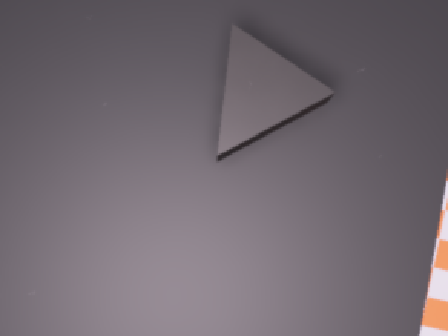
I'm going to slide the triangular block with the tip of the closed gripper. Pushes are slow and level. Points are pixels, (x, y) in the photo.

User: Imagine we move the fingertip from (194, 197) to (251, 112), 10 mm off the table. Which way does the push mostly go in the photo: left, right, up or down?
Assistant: up

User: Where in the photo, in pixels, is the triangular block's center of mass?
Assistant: (260, 95)

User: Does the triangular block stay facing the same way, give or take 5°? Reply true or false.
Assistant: true
